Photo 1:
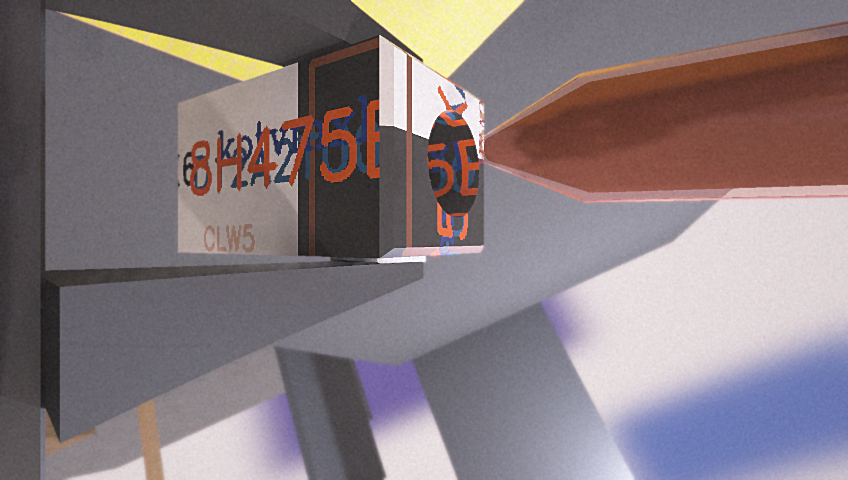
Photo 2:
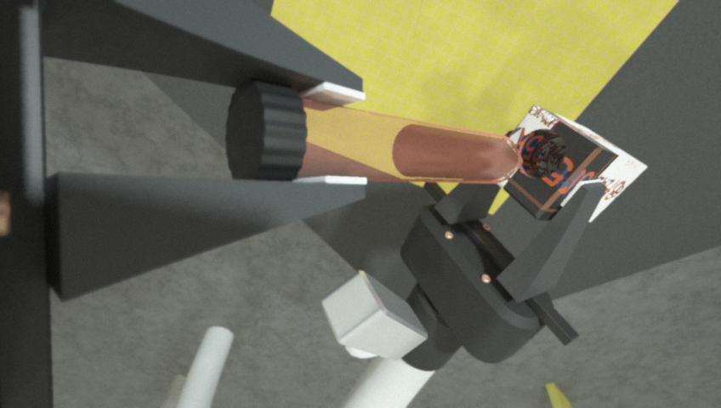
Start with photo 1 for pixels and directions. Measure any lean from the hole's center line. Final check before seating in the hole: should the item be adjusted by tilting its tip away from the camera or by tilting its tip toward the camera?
It should be adjusted by tilting its tip 4° toward the camera.

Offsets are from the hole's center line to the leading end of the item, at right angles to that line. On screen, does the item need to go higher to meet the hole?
No

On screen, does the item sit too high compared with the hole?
Yes

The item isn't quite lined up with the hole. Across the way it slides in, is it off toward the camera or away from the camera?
toward

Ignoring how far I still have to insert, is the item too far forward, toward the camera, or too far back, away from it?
It's too far forward.

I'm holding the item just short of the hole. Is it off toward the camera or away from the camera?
It's off toward the camera.
